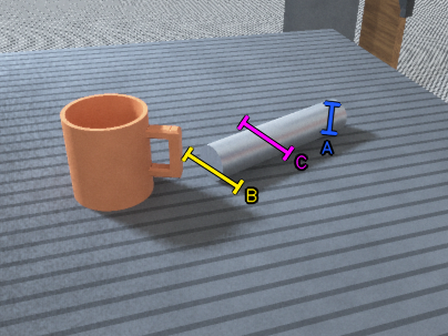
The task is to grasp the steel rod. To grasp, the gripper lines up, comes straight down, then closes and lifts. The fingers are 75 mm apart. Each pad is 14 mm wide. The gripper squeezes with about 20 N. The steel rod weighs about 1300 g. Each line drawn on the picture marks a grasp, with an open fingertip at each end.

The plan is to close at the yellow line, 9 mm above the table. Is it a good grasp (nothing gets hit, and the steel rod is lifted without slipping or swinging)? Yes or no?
No
